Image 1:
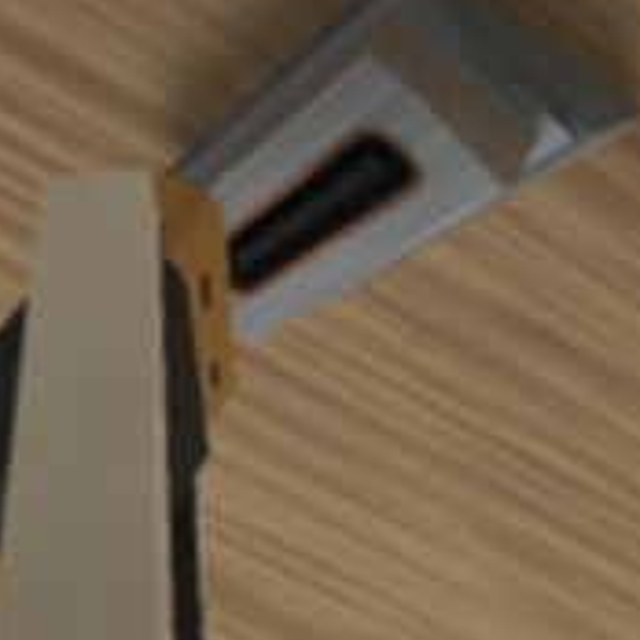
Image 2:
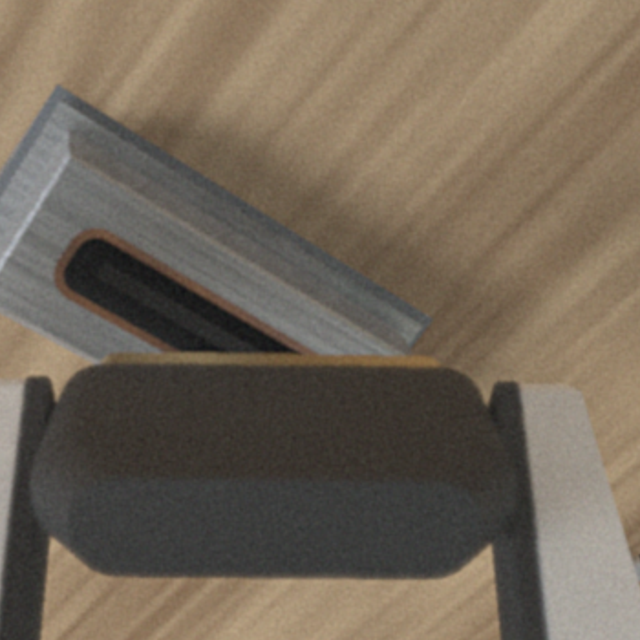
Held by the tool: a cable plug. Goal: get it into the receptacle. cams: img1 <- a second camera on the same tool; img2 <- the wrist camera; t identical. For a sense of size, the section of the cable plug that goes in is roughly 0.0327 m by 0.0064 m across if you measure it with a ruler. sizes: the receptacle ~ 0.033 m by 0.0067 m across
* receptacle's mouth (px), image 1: (299, 221)
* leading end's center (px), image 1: (204, 292)
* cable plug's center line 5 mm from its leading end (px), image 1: (174, 330)
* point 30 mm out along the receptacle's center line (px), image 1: (154, 425)
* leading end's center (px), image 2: (270, 384)
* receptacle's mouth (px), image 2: (206, 332)
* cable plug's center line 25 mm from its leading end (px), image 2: (274, 500)
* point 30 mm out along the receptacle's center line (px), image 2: (241, 475)
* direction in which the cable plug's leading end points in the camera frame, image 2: [-0.01, -0.39, 0.92]
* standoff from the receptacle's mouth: 1.69 cm
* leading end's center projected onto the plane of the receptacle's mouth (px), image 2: (247, 313)
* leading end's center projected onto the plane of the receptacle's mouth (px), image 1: (284, 184)
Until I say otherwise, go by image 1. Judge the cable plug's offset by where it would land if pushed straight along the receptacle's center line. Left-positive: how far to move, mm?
-3.5 mm
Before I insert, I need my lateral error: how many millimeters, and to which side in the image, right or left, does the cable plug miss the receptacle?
3.5 mm, left
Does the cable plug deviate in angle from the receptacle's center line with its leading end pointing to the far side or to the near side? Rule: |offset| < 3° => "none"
near side
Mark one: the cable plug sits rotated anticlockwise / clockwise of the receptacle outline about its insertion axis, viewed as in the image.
anticlockwise
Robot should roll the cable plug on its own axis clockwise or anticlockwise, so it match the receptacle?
clockwise
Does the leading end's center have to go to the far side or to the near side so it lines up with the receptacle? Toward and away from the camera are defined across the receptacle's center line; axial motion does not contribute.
far side
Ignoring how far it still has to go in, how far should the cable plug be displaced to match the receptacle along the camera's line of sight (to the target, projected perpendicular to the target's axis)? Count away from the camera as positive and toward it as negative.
+3.4 mm
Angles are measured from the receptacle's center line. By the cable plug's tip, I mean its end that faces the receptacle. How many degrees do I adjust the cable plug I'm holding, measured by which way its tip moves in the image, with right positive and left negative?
-2.3°
